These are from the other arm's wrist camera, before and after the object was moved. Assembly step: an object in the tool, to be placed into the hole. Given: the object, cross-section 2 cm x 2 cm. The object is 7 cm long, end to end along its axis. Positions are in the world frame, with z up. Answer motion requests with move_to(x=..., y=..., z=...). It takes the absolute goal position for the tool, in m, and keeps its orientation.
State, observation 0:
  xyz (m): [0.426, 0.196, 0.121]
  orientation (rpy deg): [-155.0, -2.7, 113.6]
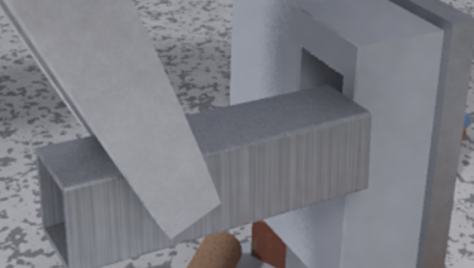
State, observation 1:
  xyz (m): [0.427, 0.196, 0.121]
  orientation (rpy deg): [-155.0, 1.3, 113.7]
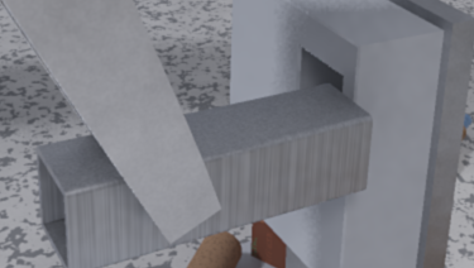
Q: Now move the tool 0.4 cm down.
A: move_to(x=0.427, y=0.196, z=0.117)
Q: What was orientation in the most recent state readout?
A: [-155.0, 1.3, 113.7]
